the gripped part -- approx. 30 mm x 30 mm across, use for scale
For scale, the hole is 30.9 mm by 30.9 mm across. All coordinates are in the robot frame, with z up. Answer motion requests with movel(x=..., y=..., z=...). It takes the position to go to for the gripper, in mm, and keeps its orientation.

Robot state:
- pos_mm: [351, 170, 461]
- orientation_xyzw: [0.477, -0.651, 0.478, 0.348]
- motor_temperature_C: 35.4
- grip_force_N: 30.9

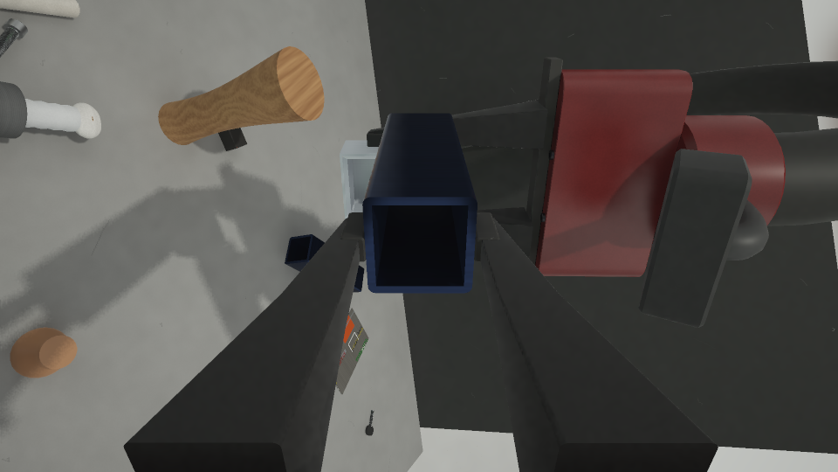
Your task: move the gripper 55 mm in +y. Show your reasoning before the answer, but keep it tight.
Now at [351, 170, 461]
Move by [0, 55, 0]
x: 351 + 0 = 351
y: 170 + 55 = 225
z: 461 + 0 = 461
So: movel(x=351, y=225, z=461)
